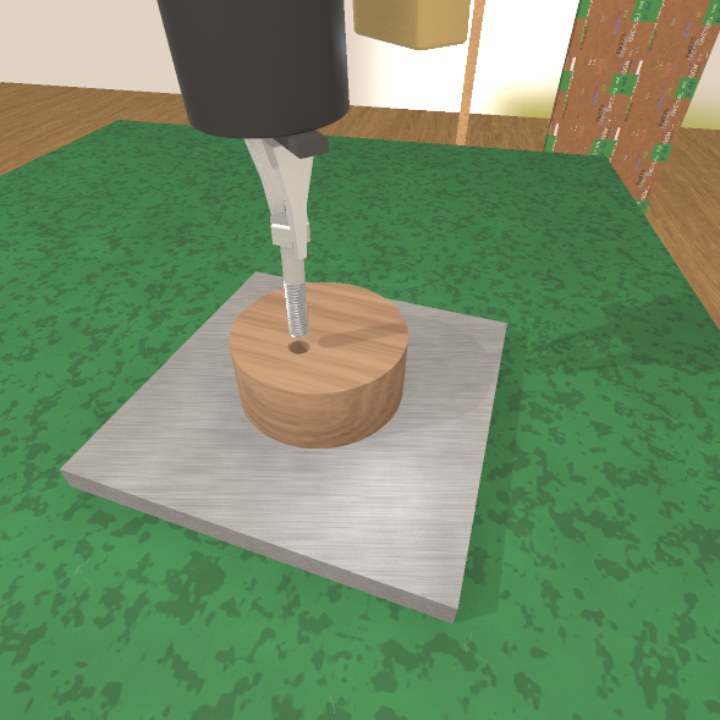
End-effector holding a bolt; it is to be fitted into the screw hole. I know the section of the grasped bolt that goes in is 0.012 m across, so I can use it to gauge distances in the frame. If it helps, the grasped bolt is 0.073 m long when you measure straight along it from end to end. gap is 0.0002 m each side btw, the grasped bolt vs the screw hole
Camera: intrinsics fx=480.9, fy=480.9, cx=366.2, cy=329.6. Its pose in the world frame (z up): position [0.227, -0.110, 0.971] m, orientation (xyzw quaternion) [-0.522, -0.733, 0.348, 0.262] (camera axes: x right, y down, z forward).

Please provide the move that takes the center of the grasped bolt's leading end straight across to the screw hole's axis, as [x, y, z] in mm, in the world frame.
[-0.8, -0.8, 0.0]
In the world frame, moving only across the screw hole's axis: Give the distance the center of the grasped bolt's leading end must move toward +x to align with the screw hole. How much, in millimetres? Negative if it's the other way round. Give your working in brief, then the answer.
Move to the right ≈ -0.4 mm, along [-0.47, 0.88, 0.00]
Move further from the camera ≈ 1.1 mm, along [-0.88, -0.47, 0.00]
x: -0.4 × -0.47 + 1.1 × -0.88 = -0.8 mm
Answer: -0.8
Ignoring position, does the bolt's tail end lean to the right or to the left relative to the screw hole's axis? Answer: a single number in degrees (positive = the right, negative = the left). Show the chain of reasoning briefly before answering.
Leading end at (298, 332)
50 mm back along its center line: (292, 257)
If it were straight, that would be at (292, 257)
The difference has a component of 0.0 px to the left
At about 1.92 px/mm, that's 0.0 / 1.92 = 0.0 mm
Its tail end leans asin(0.0 / 50) = 0° that way
Answer: 0
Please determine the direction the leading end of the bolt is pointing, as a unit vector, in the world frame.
[0.00, 0.00, -1.00]
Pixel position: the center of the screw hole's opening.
(299, 346)
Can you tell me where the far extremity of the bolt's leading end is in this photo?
(298, 326)
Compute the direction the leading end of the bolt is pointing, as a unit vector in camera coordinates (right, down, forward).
[-0.02, 0.78, 0.62]
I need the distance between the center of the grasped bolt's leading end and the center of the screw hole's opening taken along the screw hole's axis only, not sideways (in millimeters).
11.7 mm
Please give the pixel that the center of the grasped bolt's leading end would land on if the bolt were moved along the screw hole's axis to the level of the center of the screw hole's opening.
(300, 347)
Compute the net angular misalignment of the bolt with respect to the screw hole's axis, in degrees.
0°
